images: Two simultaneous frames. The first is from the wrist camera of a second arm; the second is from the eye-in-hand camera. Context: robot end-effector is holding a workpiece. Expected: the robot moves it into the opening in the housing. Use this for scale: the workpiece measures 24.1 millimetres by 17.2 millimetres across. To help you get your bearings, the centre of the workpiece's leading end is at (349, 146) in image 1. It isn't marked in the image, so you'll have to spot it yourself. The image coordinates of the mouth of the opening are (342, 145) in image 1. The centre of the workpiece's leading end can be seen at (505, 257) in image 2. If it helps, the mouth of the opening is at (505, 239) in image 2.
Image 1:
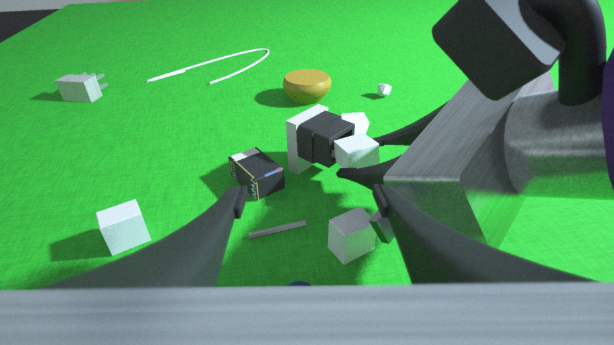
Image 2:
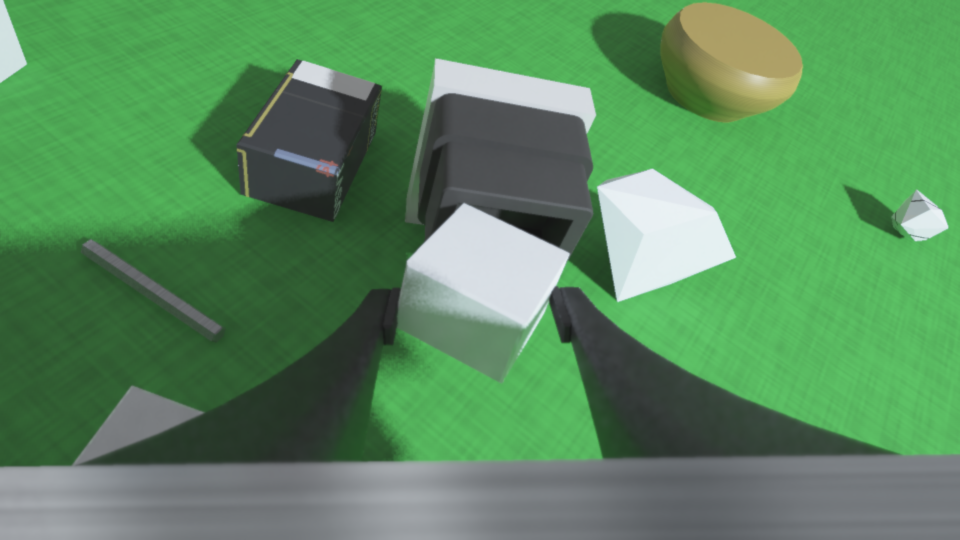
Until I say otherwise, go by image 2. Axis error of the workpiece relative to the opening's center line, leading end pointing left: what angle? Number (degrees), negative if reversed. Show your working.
Leading end at (505, 257)
20 mm back along its center line: (465, 311)
If it were straight, that would be at (511, 338)
The difference has a component of 43.3 px left
At about 5.24 px/mm, that's 43.3 / 5.24 = 8.3 mm
Its back end leans asin(8.3 / 20) = 25° that way, so its leading end points right
Final answer: -25
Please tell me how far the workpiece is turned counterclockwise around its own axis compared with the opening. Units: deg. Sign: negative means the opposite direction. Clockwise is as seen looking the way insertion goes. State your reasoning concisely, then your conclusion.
Across its leading end, its midline runs from (458, 235) to (554, 281)
Matched to the opening, that would run from (459, 233) to (553, 283)
So it's rolled about 2° counterclockwise
Final answer: 2
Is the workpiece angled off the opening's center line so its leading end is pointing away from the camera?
Yes
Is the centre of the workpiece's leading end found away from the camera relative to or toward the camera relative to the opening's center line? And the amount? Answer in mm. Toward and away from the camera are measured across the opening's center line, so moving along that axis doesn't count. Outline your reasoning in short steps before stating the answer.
Image 2: leading end at (505, 257), opening at (505, 239)
Image 1: leading end at (349, 146), opening at (342, 145)
Let g be the gap along the axis, d the offset away from image 2's camera, and s the offset to the right in image 2
s ≈ -0.1 mm
In image 2 it looks 3.9 mm out along the axis: 0.75 g + 0.66 d = 3.9
In image 1 it looks -1.2 mm across the axis (down is positive): 0.58 d - 0.81 s = -1.2
Solving: g = 7.1 mm, d = -2.2 mm
Final answer: 2.2 mm toward
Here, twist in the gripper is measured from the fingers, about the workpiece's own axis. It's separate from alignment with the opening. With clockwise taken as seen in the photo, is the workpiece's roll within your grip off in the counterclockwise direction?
No
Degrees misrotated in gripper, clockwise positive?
+14°
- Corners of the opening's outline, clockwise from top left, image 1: (332, 141), (352, 128), (351, 149), (331, 162)
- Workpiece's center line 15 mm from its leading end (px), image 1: (358, 154)
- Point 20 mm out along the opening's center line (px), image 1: (363, 154)
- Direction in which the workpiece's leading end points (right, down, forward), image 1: [-0.33, -0.41, 0.85]
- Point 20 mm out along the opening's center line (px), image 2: (510, 314)
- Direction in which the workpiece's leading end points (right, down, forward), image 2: [0.43, -0.51, 0.74]
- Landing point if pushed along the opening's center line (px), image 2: (504, 233)
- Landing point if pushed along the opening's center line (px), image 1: (341, 143)
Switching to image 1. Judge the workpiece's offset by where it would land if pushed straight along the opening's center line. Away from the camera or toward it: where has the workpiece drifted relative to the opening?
Toward it
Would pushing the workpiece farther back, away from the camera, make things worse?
No
